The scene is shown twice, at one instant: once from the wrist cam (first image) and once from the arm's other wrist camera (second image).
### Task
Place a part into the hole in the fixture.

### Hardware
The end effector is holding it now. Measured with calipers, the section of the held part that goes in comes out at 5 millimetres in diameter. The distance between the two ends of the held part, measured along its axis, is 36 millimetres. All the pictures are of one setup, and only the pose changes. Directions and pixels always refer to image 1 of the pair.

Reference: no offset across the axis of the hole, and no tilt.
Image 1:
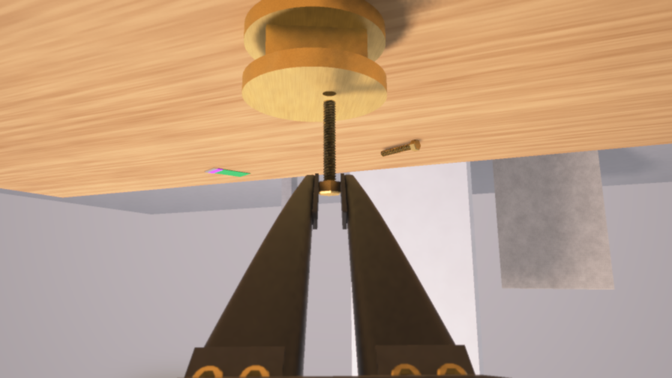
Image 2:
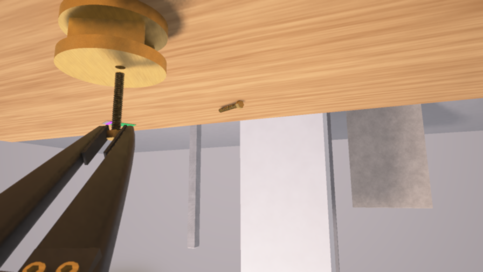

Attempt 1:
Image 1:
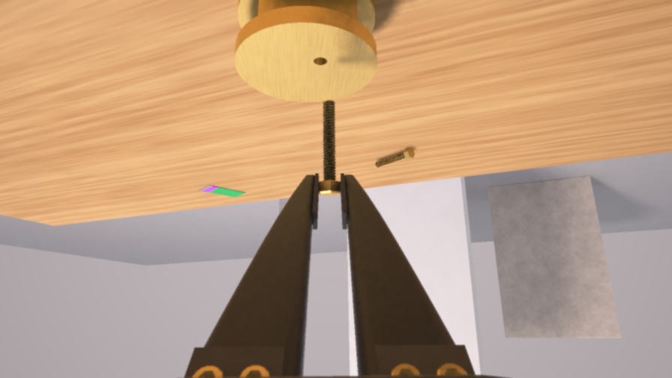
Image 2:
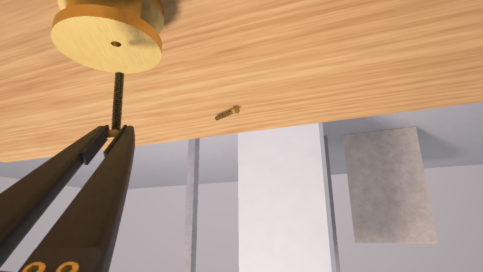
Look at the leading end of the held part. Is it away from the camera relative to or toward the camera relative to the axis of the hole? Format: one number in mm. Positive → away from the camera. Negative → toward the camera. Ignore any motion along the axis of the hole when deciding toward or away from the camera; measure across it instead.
2
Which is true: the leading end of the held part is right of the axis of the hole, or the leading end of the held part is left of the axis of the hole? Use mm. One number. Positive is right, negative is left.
3
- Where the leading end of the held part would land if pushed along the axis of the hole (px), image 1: (328, 63)
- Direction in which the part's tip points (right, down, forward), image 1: [-0.01, -0.98, 0.19]

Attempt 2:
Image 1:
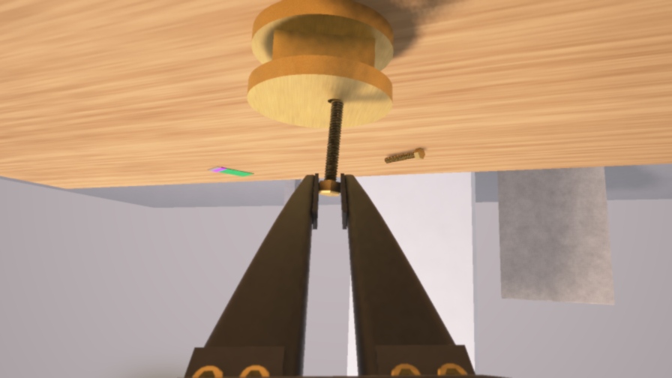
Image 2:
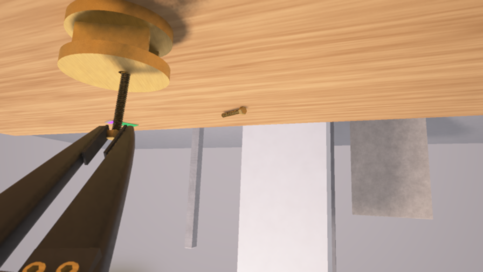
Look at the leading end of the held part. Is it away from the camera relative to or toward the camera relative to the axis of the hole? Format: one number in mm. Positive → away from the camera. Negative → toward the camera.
0
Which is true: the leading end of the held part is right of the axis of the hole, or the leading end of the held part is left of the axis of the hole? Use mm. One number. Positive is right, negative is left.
1
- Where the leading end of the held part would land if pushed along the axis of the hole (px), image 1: (337, 101)
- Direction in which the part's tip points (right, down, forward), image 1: [0.09, -0.98, 0.19]

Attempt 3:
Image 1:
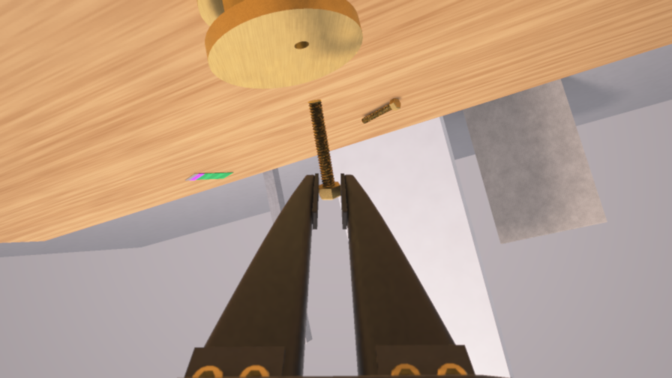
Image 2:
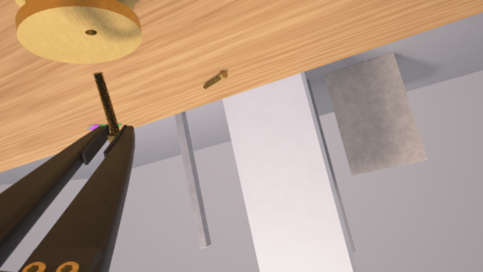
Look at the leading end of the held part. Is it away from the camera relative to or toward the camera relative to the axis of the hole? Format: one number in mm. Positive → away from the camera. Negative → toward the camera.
0
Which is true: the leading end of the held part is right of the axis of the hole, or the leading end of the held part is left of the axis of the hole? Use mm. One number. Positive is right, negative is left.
0
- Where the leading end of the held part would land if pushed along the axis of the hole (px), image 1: (302, 45)
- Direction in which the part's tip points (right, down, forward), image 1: [-0.15, -0.93, -0.32]

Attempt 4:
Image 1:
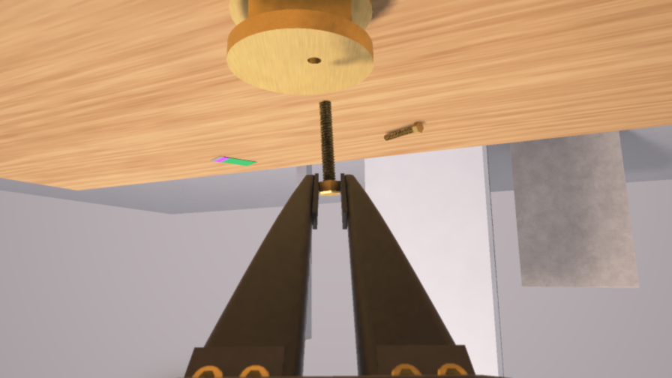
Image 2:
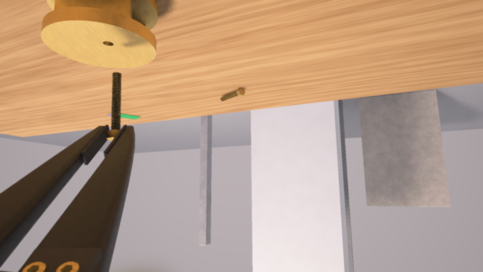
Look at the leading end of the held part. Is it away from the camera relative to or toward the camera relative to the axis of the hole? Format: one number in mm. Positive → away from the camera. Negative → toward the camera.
4
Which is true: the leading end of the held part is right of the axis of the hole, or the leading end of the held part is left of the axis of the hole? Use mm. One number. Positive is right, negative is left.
4
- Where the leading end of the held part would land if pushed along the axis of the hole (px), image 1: (324, 65)
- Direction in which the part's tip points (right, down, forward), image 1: [-0.06, -0.98, 0.19]
